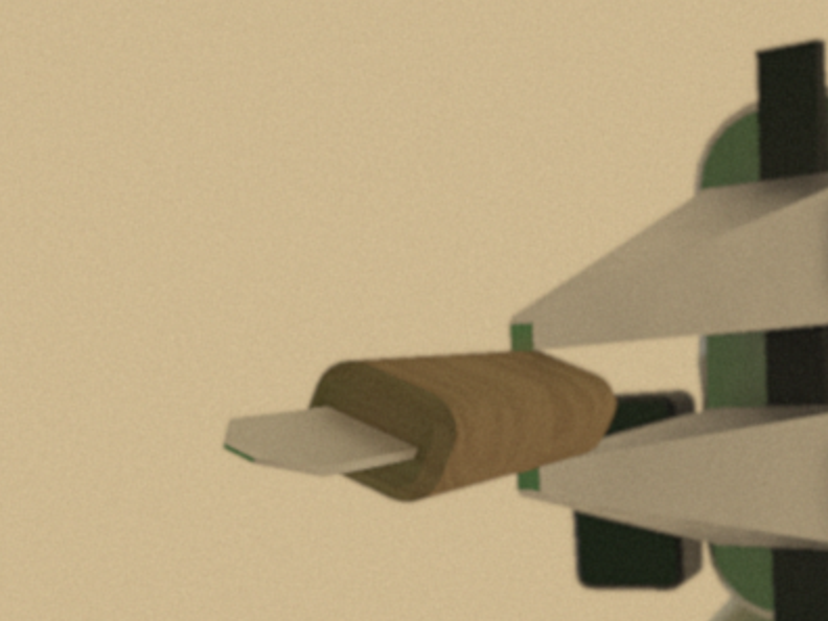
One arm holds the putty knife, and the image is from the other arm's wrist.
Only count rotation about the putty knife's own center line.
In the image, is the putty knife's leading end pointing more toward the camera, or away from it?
Toward
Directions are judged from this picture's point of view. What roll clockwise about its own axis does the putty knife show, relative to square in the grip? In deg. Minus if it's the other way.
25.5
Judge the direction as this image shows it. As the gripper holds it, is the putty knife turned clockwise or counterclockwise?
Clockwise
